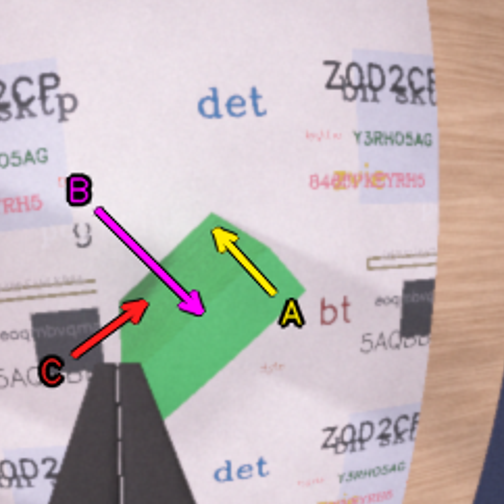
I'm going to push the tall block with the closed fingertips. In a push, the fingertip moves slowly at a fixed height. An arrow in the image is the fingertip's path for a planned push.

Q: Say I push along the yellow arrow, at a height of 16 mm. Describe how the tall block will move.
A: It slides, and turns counterclockwise by about 15° (seen from above).
